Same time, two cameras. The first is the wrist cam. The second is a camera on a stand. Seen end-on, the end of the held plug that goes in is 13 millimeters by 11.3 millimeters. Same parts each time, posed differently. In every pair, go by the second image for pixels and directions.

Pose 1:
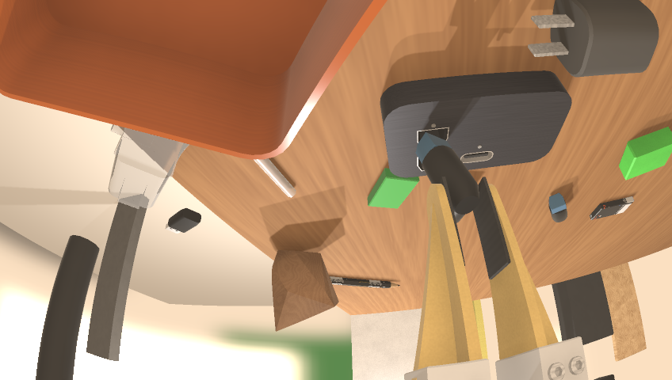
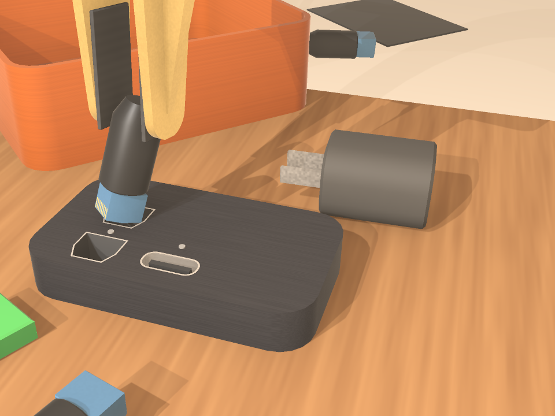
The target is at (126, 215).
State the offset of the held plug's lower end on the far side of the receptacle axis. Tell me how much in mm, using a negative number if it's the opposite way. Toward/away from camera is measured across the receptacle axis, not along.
-1.5

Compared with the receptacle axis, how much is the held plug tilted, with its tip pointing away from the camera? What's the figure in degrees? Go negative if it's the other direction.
-5

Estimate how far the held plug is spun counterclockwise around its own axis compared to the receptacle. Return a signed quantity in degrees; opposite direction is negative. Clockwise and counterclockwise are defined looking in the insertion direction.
-39

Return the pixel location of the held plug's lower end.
(116, 213)

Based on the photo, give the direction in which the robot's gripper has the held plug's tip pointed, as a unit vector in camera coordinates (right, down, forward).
[-0.29, 0.88, 0.37]

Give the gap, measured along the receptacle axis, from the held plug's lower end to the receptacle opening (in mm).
1.9 mm

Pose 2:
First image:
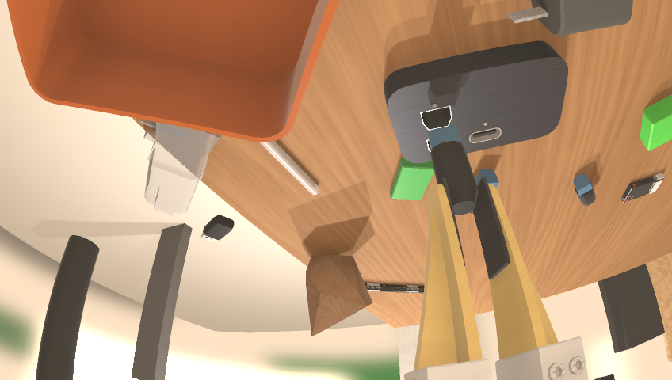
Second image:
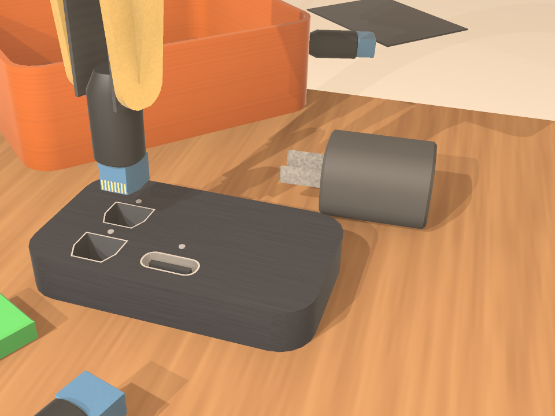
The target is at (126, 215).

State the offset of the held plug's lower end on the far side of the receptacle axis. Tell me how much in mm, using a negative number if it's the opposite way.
+0.1

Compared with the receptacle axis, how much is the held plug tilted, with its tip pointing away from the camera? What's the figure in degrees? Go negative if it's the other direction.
0

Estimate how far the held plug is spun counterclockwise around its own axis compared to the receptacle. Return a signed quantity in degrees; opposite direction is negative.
0

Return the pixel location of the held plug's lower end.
(123, 184)

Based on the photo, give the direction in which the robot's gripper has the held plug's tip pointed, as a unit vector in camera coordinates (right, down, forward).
[-0.03, 0.85, 0.53]

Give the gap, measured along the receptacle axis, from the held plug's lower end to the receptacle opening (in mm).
11.5 mm

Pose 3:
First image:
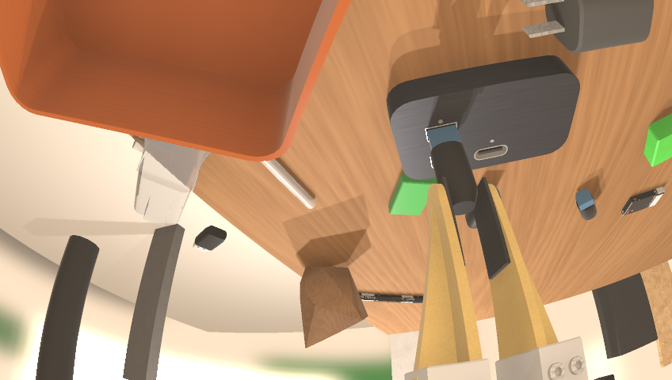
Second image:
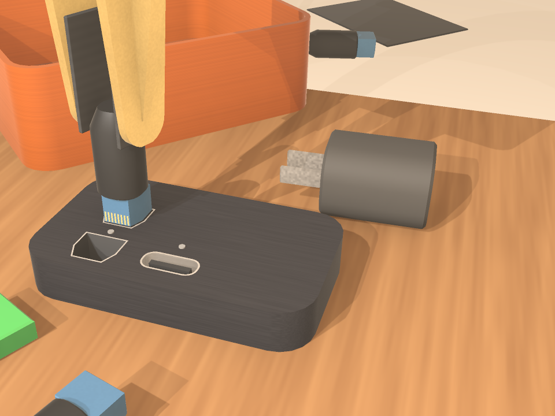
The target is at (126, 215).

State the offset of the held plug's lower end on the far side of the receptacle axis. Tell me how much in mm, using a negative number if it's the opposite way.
-0.2

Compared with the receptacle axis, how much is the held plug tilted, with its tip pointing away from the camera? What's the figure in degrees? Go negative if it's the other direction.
0

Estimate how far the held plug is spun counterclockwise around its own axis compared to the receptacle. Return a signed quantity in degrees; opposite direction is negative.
0

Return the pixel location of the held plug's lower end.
(125, 215)

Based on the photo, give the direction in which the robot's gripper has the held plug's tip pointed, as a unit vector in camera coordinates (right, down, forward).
[-0.03, 0.85, 0.53]

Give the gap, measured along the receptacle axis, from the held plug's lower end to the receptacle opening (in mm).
0.2 mm

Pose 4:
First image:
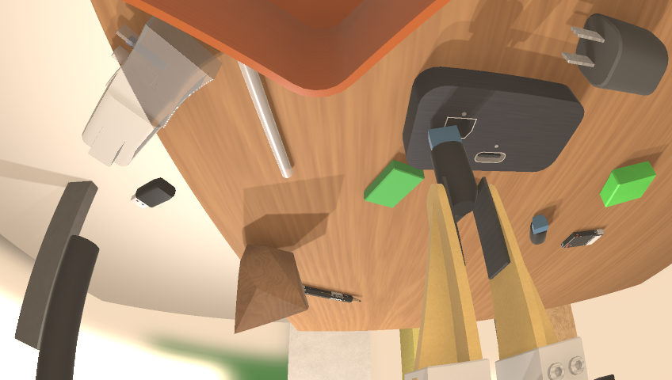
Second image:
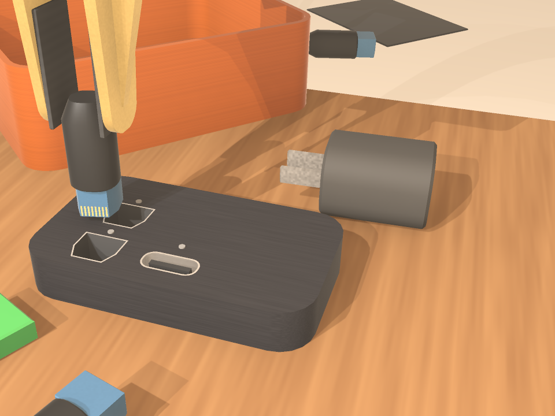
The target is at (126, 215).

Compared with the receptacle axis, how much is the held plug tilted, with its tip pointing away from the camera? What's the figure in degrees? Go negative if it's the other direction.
0

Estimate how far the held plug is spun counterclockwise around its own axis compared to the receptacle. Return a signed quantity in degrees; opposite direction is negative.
+15

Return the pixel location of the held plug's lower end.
(99, 207)

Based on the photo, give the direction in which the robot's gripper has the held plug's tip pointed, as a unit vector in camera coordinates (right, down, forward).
[-0.03, 0.85, 0.53]

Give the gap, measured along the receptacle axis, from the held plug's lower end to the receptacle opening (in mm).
2.7 mm
